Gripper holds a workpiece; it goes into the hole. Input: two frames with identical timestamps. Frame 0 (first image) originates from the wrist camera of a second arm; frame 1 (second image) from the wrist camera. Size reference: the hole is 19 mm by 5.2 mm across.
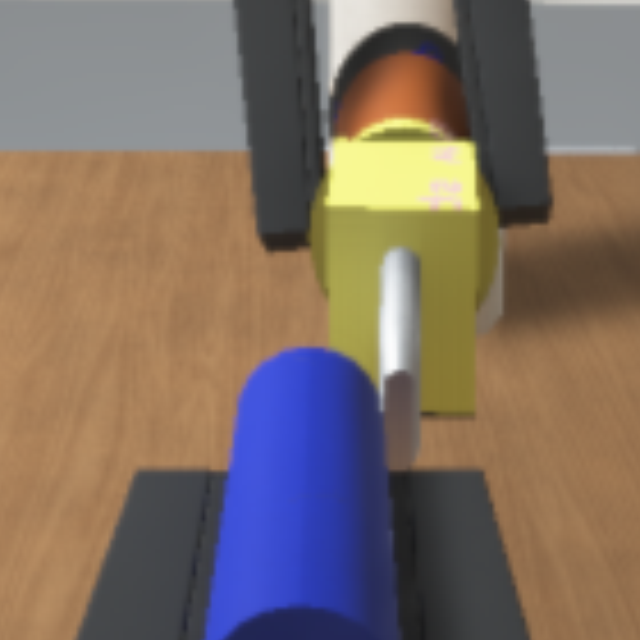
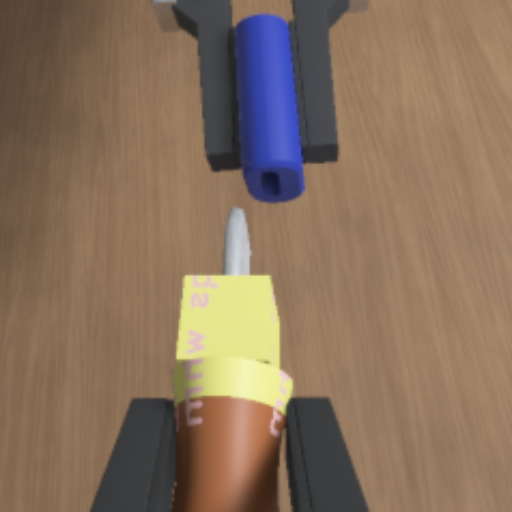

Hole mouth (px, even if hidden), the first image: [319, 469]
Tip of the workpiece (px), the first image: [398, 421]
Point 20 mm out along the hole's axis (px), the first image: [321, 382]
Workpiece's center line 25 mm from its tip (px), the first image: [402, 295]
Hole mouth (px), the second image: [270, 184]
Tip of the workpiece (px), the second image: [238, 220]
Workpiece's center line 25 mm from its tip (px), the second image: [234, 318]
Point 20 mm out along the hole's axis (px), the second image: [276, 261]
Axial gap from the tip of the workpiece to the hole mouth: 9.2 mm
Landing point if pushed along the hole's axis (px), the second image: [237, 186]
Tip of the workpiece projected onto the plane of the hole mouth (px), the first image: [402, 464]

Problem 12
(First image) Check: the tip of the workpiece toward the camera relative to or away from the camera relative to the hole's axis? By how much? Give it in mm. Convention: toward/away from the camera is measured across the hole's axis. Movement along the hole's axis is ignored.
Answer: Toward, 0.3 mm

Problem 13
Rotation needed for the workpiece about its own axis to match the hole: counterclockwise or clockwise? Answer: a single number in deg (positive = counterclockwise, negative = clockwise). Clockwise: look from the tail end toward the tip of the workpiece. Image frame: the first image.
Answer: 0

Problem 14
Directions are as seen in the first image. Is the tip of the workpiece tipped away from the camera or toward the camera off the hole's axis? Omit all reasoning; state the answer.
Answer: Away

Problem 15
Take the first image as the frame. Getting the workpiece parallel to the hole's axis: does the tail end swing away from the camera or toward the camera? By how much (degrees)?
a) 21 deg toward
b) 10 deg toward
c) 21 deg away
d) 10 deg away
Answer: d

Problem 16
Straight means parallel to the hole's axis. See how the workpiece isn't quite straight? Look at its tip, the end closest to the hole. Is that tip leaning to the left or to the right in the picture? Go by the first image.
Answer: Left

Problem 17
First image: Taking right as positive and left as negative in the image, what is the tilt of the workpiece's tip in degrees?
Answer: -4°

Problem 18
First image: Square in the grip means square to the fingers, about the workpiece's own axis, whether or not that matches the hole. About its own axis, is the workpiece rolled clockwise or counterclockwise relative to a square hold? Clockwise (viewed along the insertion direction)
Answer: Counterclockwise
